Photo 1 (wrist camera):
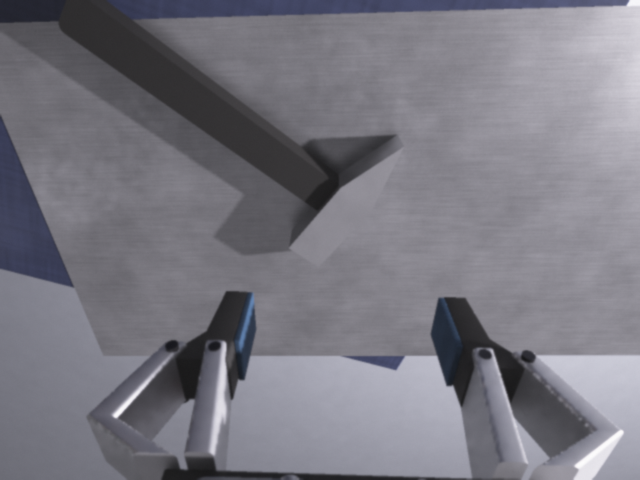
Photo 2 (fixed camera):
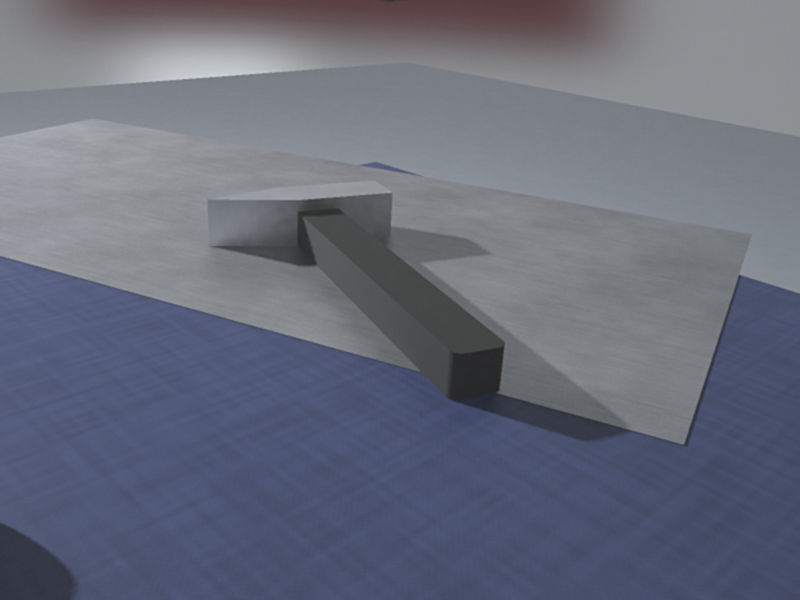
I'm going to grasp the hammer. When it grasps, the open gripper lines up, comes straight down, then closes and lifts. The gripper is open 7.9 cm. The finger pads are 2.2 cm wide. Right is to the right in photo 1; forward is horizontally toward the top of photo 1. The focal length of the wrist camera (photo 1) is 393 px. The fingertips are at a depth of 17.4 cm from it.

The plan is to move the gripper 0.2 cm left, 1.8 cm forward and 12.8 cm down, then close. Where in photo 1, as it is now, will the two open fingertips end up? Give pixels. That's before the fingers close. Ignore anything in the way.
(279, 169) and (392, 172)

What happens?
A finger hits the hammer on the way in.
